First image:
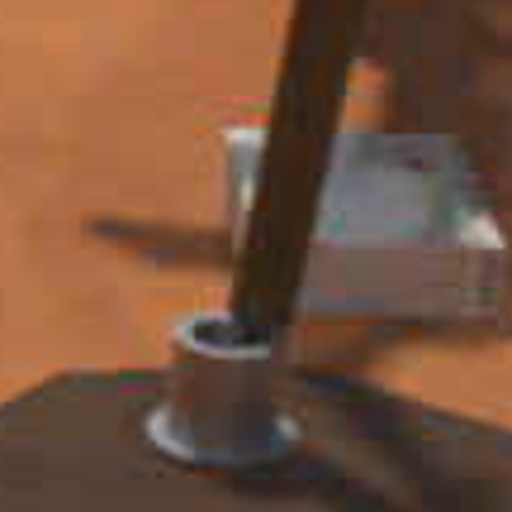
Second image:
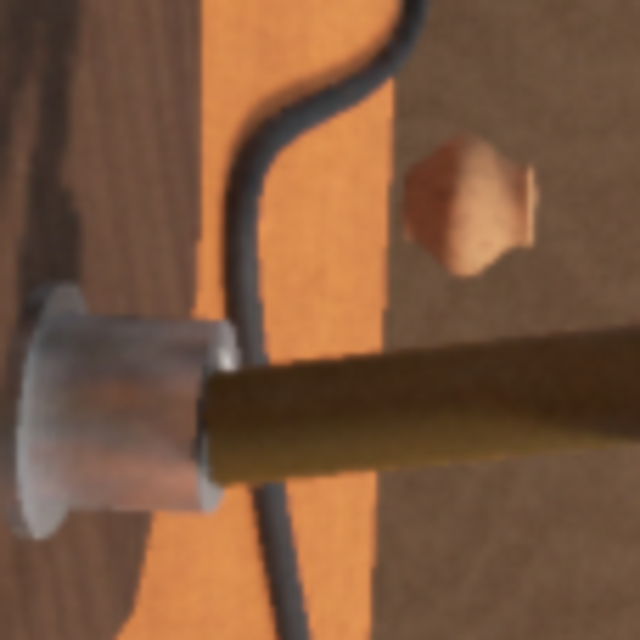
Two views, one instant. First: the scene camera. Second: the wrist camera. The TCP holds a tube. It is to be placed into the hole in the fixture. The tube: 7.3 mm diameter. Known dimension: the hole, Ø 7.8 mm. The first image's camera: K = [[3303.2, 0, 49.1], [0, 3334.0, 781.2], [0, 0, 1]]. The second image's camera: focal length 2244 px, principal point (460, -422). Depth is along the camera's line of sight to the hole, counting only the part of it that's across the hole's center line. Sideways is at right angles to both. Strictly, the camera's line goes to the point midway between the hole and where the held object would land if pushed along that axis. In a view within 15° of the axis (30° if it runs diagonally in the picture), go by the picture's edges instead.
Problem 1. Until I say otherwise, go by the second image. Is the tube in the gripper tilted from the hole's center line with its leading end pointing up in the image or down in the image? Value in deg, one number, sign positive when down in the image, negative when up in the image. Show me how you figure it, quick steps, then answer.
Leading end at (218, 428)
20 mm back along its center line: (519, 395)
If it were straight, that would be at (522, 443)
The difference has a component of 46.9 px up in the image
At about 16.57 px/mm, that's 46.9 / 16.57 = 2.8 mm
Its rear end leans asin(2.8 / 20) = 8° that way, so its leading end points down in the image
Answer: 8

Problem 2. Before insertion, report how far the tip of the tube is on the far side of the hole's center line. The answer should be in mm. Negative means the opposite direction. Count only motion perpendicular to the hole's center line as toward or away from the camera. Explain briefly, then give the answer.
The second image: leading end at (218, 428), hole at (218, 415)
The first image: leading end at (260, 312), hole at (230, 333)
Let g be the gap along the axis, d the offset away from the second image's camera, and s the offset downward in the second image
s ≈ 0.8 mm
In the second image it looks 0.1 mm out along the axis: 0.97 g + 0.23 d = 0.1
In the first image it looks 3.0 mm across the axis (right is positive): -0.76 d - 0.65 s = 3.0
Solving: g = 1.2 mm, d = -4.6 mm
Answer: -4.6
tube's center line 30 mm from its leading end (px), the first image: (319, 51)
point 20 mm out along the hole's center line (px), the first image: (246, 152)
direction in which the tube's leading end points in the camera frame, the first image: [-0.16, 0.80, 0.58]
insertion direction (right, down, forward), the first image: [-0.05, 0.86, 0.51]
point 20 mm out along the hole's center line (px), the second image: (512, 430)
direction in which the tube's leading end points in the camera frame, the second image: [-0.98, 0.15, 0.12]
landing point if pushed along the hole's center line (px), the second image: (201, 427)
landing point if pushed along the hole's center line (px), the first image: (259, 322)
